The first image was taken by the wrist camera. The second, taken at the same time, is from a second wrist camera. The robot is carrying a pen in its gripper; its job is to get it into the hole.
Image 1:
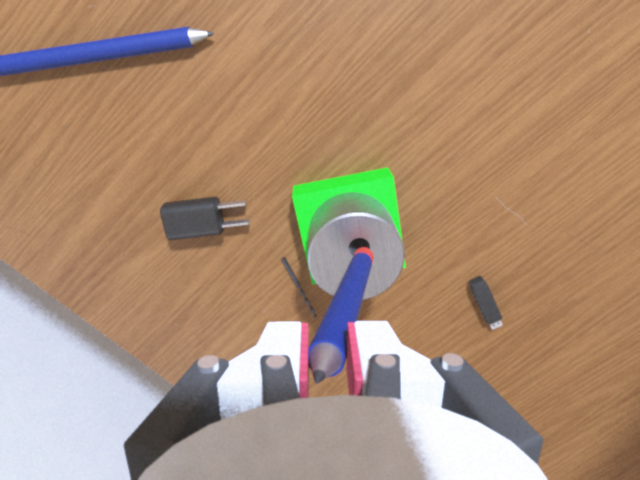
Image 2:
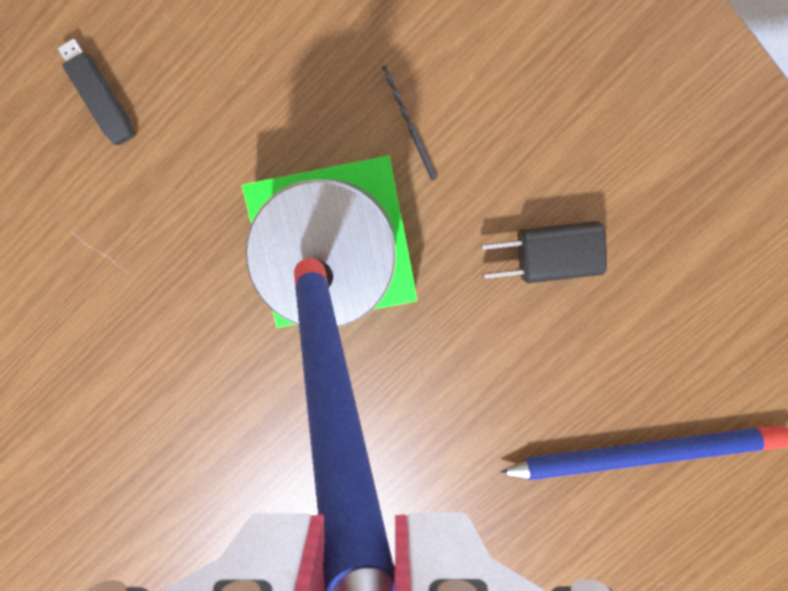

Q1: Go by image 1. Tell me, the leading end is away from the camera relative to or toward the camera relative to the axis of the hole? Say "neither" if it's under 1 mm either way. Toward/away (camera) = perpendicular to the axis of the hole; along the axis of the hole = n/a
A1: Away

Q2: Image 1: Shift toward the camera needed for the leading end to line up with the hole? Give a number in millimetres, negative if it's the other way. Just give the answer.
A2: 3.1

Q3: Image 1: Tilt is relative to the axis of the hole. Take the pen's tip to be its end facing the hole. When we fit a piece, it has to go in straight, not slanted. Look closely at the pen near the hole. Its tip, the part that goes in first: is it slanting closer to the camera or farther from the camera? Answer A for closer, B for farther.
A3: B

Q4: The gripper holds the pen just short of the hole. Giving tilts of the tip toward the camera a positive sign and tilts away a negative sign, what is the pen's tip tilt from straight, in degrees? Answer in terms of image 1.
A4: -15°

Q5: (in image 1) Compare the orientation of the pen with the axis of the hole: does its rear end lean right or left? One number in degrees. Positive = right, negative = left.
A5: -8

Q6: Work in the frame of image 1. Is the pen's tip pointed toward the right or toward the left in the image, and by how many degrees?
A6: Toward the right, 8°
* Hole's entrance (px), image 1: [359, 247]
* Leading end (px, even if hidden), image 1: [363, 256]
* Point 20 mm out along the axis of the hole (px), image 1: [363, 264]
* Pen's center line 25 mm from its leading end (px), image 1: [359, 268]
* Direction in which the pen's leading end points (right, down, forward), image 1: [0.17, -0.18, 0.97]
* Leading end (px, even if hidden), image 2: [309, 271]
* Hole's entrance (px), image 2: [317, 276]
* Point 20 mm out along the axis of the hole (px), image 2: [309, 287]
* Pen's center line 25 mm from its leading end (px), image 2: [314, 302]
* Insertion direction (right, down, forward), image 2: [-0.01, -0.20, 0.98]
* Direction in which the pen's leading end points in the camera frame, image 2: [-0.20, -0.40, 0.89]
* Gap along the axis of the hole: 5.6 mm
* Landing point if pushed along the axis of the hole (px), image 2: [311, 268]
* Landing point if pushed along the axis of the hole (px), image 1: [362, 252]
